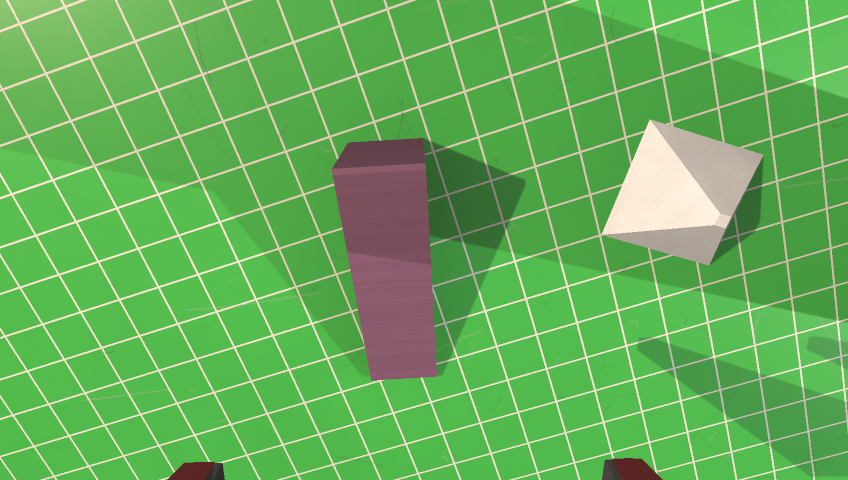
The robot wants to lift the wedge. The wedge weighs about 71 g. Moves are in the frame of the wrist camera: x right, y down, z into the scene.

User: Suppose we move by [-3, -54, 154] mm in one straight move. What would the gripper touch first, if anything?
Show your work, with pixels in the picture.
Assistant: Path of the gripper's tip: [414, 474] to [414, 201]
Height above the table: 150 mm to -14 mm
After 150 mm, a finger hits the table at [489, 216].
Answer: The table

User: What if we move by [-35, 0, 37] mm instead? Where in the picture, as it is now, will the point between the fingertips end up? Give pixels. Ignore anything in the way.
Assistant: [259, 408]

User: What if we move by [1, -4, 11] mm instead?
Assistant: [421, 426]

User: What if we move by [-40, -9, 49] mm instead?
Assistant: [253, 357]

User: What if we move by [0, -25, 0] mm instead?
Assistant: [414, 320]
